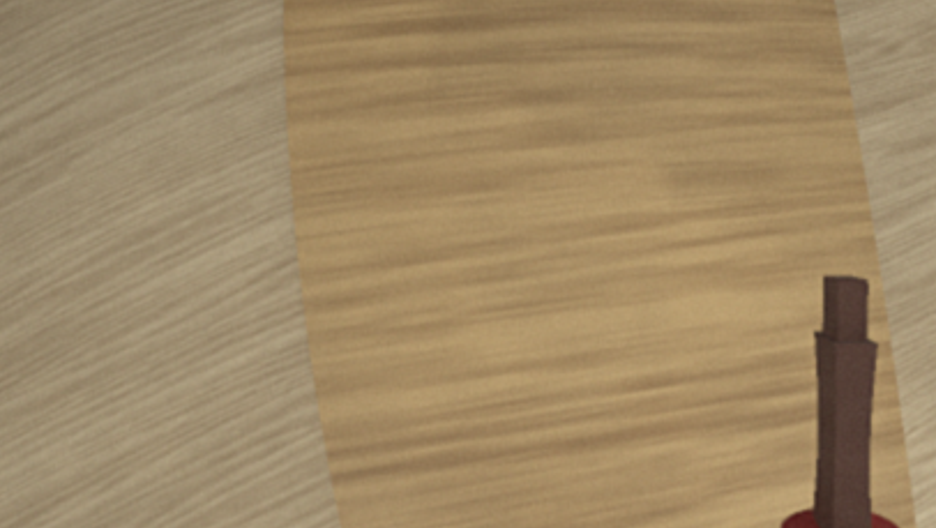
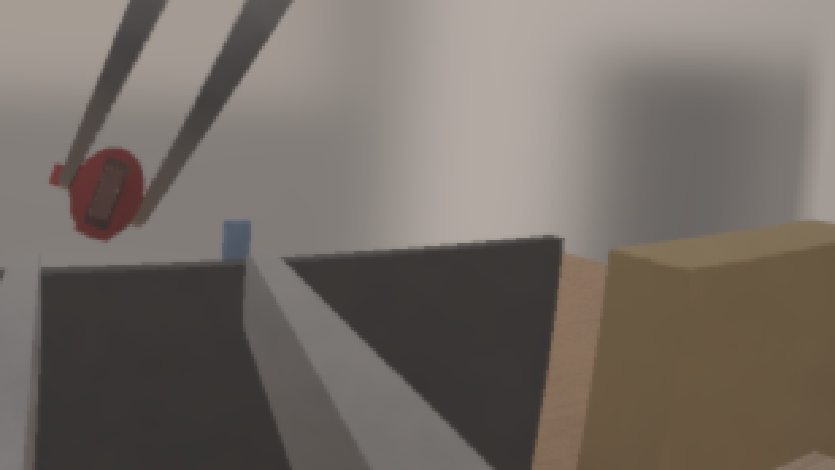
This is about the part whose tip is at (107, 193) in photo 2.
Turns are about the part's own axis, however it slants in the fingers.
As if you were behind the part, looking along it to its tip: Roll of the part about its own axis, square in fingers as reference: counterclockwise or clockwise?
Clockwise
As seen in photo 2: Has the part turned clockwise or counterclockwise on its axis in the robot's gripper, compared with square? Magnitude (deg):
7 degrees counterclockwise
